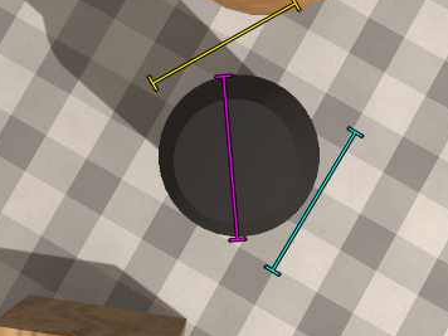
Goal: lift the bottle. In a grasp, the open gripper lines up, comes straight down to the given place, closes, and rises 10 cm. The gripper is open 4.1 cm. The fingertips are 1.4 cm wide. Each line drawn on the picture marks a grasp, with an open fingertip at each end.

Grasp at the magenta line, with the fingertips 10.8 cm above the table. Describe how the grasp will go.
It's held firmly, and lifts cleanly.
